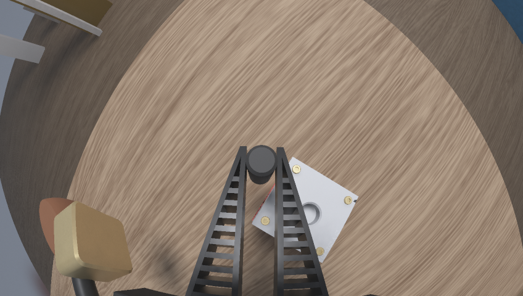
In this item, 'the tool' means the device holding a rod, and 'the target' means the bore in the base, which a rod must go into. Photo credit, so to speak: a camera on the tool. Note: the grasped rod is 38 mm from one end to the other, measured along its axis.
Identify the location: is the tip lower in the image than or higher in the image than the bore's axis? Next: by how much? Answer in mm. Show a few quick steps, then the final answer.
Tip at [260, 173], bore at [309, 214]
Gap along the axis ≈ 4.0 mm
Pushed straight in, it lands at [260, 174]
Its miss has a component of 40.9 px toward the top of the picture
Scale that way ≈ 1.76 px/mm
Offset = 40.9 / 1.76 = 23.2 mm
=> 23.2 mm higher

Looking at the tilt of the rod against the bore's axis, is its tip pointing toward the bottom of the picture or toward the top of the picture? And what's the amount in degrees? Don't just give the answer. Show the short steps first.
Tip at [260, 173]
30 mm back along its center line: [261, 163]
If it were straight, that would be at [260, 163]
The difference has a component of 0.3 px toward the bottom of the picture
At about 2.39 px/mm, that's 0.3 / 2.39 = 0.1 mm
Its back end leans asin(0.1 / 30) = 0° that way
=> 0°

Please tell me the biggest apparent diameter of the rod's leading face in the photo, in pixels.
18

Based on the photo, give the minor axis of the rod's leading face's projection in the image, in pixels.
17

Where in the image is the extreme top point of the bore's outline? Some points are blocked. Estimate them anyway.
[309, 203]

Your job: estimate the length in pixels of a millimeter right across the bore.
1.7

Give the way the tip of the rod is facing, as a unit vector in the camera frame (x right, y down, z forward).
[-0.02, 0.25, 0.97]

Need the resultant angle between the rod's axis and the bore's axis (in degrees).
1
